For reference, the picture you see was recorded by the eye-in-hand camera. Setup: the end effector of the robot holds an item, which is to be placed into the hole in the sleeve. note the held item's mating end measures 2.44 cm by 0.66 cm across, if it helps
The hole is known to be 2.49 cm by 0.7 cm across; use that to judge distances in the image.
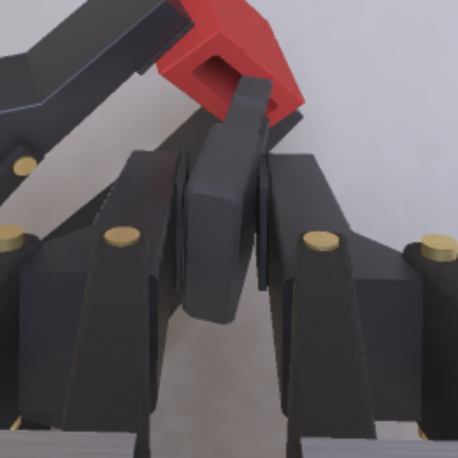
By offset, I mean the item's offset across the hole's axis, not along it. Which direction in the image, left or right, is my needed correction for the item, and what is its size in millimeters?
Left, 1.1 mm
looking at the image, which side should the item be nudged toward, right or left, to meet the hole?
left
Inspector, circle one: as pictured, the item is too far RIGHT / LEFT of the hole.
Right
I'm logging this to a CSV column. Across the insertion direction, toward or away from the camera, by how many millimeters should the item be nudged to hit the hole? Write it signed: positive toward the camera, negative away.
3.3
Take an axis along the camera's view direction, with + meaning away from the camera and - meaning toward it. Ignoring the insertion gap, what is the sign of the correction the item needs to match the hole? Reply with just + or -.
-
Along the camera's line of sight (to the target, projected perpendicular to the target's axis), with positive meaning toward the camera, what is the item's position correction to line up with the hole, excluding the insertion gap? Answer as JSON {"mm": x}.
{"mm": 3.3}
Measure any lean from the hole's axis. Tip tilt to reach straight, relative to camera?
22° toward the camera.
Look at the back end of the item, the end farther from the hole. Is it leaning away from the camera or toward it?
Toward it
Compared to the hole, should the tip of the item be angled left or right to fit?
Left.
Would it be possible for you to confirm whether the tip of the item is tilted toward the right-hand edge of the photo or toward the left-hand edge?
It is tilted toward the right-hand edge.
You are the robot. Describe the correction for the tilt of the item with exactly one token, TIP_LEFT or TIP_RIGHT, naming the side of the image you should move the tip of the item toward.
TIP_LEFT
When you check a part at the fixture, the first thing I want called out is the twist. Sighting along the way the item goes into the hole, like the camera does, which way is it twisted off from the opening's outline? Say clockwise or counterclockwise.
clockwise
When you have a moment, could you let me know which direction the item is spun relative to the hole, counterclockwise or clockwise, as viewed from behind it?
Clockwise
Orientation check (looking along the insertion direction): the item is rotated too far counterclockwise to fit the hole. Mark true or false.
False
